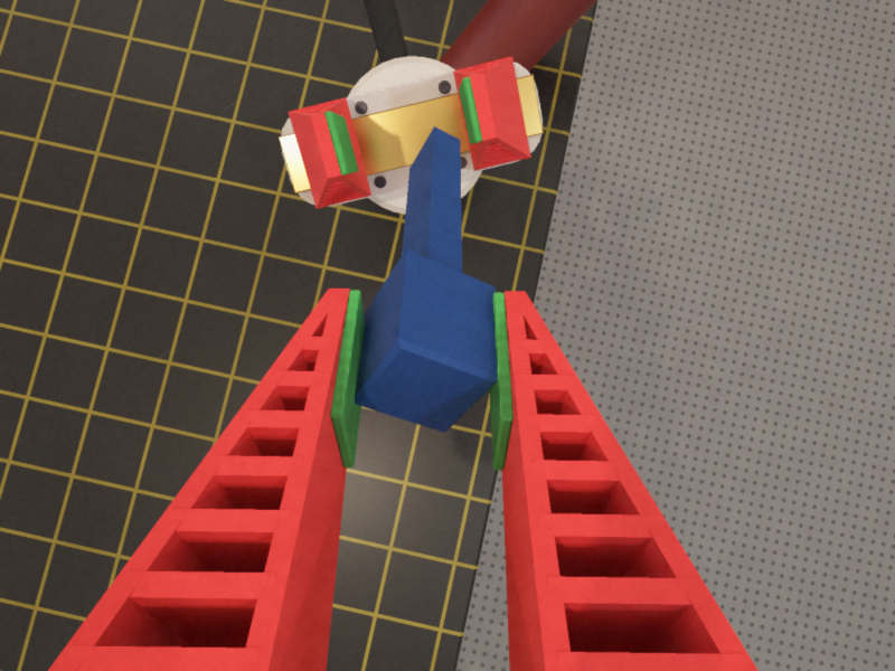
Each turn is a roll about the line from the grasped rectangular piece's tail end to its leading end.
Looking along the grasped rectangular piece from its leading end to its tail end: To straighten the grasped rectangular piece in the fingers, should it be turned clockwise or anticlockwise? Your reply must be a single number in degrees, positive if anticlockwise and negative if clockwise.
-28.5
